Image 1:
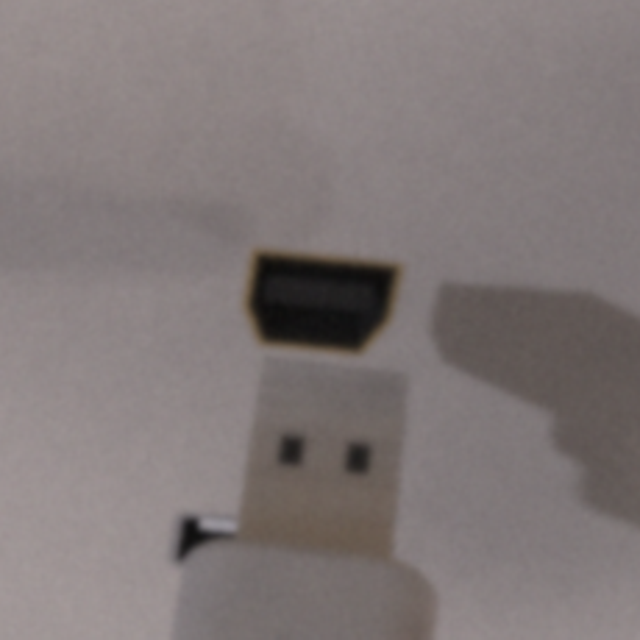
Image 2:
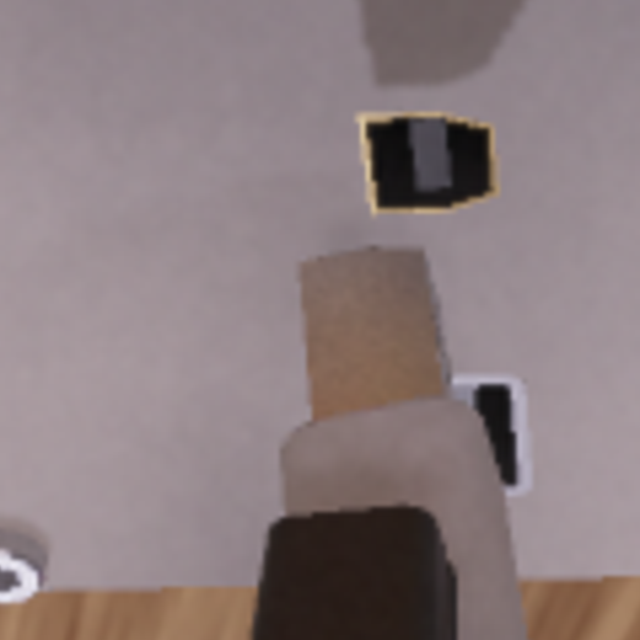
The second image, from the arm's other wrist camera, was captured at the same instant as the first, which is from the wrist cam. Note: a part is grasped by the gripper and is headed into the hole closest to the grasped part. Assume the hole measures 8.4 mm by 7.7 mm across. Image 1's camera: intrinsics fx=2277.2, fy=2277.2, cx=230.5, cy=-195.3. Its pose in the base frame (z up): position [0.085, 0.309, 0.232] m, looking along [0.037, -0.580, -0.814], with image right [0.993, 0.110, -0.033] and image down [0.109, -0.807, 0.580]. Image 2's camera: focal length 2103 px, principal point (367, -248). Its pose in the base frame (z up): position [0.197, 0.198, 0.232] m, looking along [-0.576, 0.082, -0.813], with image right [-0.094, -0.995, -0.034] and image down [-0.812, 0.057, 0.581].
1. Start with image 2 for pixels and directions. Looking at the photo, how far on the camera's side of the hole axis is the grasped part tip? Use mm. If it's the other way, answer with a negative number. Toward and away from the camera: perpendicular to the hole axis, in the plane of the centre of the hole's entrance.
0.1
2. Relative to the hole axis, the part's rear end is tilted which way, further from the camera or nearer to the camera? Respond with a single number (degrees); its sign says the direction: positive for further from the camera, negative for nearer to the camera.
5
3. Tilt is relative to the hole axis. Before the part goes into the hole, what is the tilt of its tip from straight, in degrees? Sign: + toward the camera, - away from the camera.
+5°
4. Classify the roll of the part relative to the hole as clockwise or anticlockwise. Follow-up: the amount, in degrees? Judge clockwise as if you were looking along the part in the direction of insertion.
Anticlockwise, 6°
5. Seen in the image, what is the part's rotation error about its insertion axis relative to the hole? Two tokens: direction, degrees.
anticlockwise 6
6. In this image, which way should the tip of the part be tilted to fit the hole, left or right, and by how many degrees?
Right, 8 degrees
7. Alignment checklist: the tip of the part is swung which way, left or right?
left
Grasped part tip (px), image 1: (334, 401)
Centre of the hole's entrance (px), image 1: (319, 303)
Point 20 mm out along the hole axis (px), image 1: (318, 591)
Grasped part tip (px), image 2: (371, 284)
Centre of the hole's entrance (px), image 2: (430, 163)
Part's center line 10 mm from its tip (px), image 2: (389, 432)
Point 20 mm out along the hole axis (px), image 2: (427, 425)
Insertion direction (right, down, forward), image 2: [0.03, -0.58, 0.81]
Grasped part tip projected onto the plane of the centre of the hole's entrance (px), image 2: (376, 160)
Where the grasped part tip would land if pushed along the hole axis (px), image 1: (333, 265)
